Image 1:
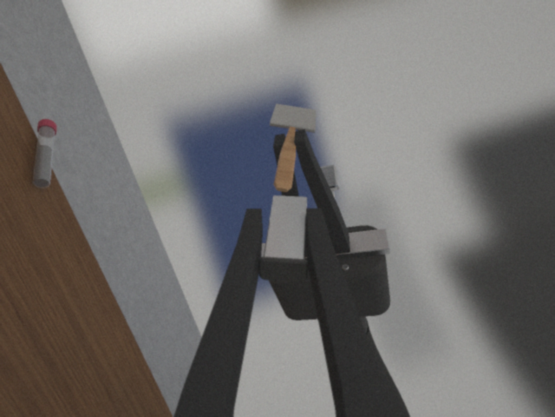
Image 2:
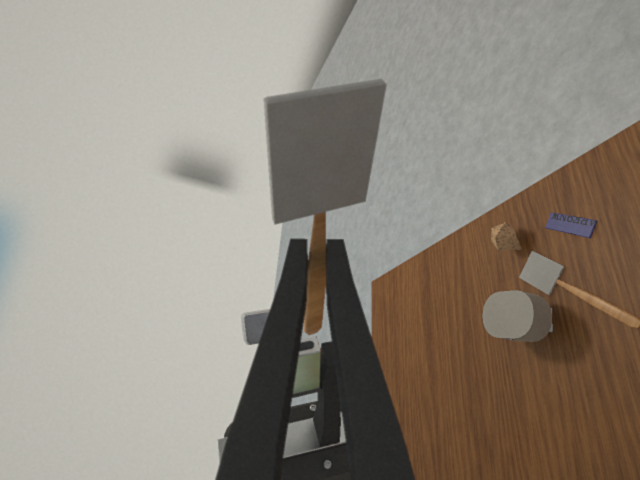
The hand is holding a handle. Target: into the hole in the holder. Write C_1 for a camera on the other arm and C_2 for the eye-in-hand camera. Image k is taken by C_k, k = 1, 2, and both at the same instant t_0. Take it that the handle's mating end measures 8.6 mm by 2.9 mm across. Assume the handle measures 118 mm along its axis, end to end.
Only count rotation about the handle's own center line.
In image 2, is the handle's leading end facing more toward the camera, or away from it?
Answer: away
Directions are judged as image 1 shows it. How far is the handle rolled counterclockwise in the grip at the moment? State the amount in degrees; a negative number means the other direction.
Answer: -21.8
